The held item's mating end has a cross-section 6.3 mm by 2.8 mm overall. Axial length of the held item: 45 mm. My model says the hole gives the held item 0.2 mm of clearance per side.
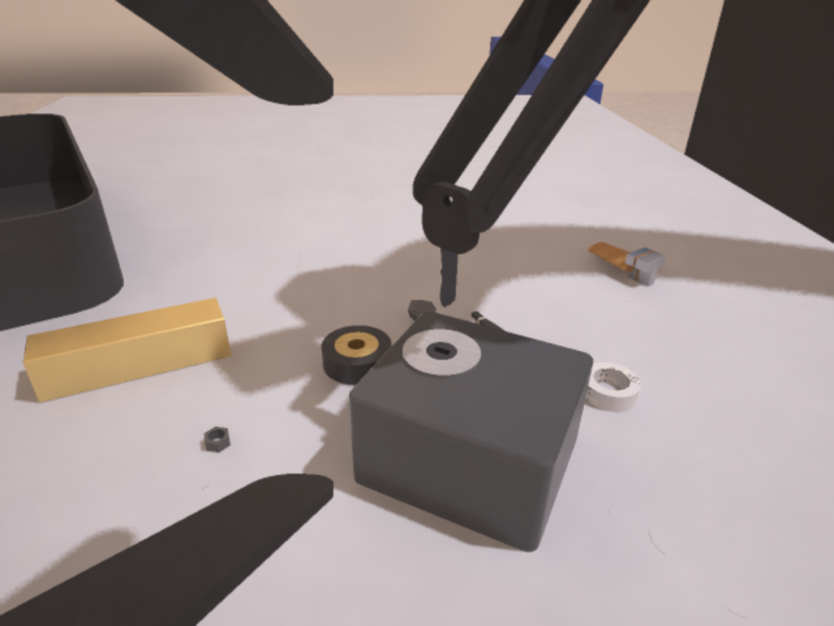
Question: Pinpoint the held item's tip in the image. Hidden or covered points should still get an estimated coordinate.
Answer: (446, 305)
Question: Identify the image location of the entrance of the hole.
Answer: (441, 350)
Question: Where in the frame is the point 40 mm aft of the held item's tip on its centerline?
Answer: (451, 201)
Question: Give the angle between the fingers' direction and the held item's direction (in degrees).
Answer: 43°
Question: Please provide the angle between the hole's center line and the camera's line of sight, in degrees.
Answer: 55°
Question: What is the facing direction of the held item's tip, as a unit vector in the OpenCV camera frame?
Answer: [-0.02, 0.85, 0.52]
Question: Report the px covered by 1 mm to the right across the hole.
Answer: 2.6
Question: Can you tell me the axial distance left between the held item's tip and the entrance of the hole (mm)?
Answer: 21.5 mm
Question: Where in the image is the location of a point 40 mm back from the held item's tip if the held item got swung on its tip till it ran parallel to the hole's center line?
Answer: (451, 201)
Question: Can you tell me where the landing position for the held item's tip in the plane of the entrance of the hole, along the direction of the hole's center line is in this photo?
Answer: (443, 352)
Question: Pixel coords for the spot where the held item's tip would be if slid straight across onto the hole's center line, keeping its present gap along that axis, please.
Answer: (443, 303)
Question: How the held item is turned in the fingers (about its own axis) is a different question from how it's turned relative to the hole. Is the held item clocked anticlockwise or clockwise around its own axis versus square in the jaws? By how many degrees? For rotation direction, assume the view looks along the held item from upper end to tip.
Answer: Hard to tell from this view: somewhere between 17° clockwise and 15° anticlockwise. I'd look again from closer, or from another side.
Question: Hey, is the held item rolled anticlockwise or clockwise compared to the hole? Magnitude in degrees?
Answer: Can't tell exactly from this view: somewhere between 42° clockwise and 9° clockwise. A closer look or another angle would help.
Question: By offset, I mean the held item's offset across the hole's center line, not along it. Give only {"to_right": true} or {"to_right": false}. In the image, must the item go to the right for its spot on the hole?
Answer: {"to_right": false}
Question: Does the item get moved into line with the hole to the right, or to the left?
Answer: left
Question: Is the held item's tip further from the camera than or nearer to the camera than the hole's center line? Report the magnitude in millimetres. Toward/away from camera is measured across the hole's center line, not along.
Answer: Nearer, 1.3 mm
